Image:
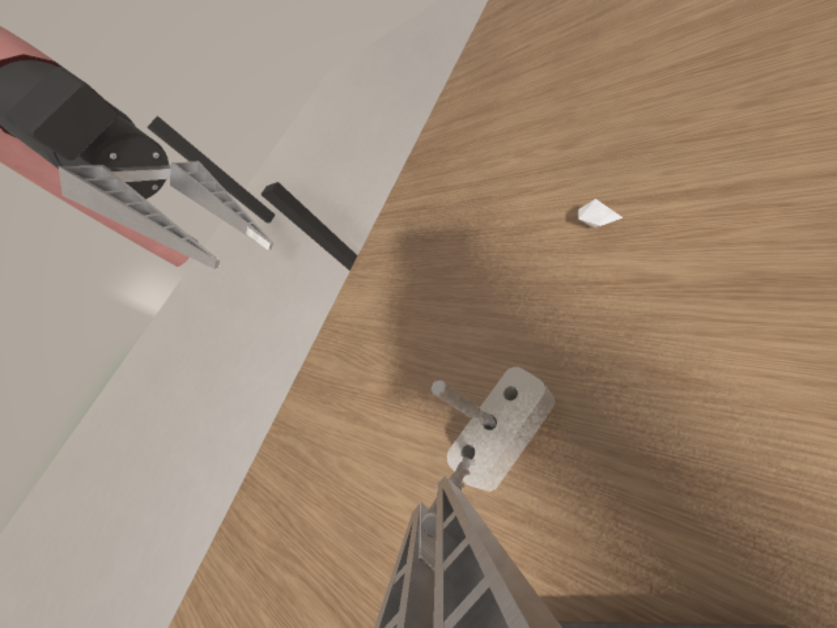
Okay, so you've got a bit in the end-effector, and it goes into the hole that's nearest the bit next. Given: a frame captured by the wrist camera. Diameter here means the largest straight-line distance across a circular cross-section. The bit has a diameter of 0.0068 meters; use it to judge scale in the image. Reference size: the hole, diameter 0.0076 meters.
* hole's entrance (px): (468, 451)
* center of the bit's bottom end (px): (468, 461)
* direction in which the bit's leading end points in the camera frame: [0.29, 0.16, 0.94]
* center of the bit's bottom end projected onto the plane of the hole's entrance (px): (470, 462)
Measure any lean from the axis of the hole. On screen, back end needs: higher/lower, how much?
Higher, 15°
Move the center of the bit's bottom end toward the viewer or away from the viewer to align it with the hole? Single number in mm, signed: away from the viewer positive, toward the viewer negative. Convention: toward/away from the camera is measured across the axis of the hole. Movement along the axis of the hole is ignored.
3.2
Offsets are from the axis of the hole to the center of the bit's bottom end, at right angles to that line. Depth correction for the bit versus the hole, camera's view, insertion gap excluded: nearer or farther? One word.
farther
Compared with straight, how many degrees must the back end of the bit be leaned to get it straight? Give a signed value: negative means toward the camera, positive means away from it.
+22°
